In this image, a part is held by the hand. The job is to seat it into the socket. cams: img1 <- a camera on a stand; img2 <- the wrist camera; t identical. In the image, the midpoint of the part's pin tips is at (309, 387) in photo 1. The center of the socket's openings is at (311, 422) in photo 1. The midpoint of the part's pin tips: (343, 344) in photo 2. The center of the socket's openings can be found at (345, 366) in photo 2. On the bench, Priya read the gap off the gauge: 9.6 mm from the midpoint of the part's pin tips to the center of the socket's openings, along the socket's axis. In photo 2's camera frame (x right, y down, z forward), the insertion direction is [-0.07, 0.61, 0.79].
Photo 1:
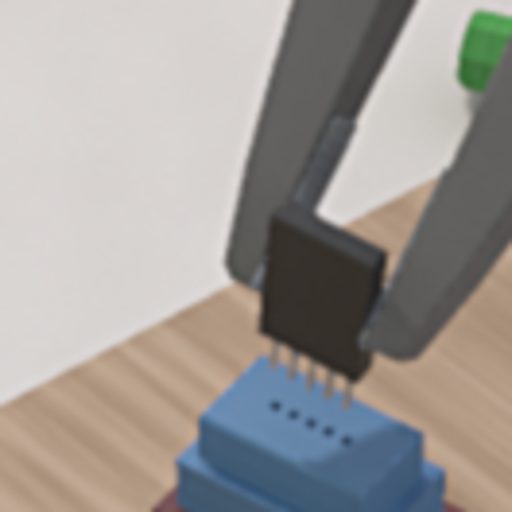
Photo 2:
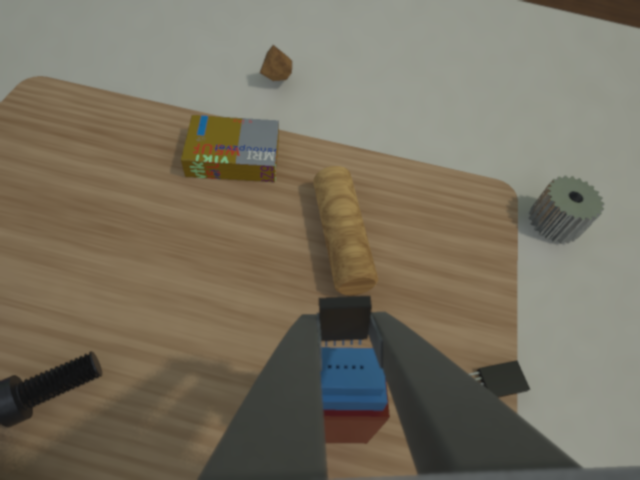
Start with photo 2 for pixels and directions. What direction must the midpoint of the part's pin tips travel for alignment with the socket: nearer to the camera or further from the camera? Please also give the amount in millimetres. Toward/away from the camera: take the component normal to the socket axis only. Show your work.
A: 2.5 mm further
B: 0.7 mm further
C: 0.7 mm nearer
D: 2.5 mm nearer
Photo 2: tip at (343, 344), socket at (345, 366)
Photo 1: tip at (309, 387), socket at (311, 422)
Let g be the gap along the axis, d the offset away from photo 2's camera, and s the offset to the right in photo 2
s ≈ -2.7 mm
In photo 2 it looks 6.0 mm out along the axis: 0.39 g + 0.92 d + 0.02 s = 6.0
In photo 1 it looks 4.1 mm out along the axis: 0.7 g - 0.45 d + 0.55 s = 4.1
Solving: g = 9.6 mm, d = 2.5 mm
Answer: D

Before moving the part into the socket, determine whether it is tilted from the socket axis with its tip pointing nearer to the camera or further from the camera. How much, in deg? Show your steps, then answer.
If it were straight, the part would be seen about 26° from end-on
It's seen about 25° from end-on
Its tail end leans 26 - 25 = 1° nearer to the camera, so its tip points further from the camera
Answer: 1° further

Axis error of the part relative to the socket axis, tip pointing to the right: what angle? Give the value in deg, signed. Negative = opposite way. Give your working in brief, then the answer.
Tip at (343, 344)
20 mm back along its center line: (344, 312)
If it were straight, that would be at (351, 312)
The difference has a component of 6.6 px to the left
At about 3.73 px/mm, that's 6.6 / 3.73 = 1.8 mm
Its tail end leans asin(1.8 / 20) = 5° that way, so its tip points to the right
Answer: 5

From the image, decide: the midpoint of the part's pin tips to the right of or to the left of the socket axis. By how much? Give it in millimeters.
2.7 mm left
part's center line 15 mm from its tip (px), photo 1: (321, 298)
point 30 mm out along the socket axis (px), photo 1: (313, 236)
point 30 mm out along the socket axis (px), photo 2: (359, 322)
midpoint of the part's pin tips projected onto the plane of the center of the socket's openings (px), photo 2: (339, 357)
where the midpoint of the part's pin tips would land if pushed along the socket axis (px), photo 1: (308, 444)

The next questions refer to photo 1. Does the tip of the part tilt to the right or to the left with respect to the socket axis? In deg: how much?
4° left

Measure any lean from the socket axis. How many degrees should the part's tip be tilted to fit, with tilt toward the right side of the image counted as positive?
4°
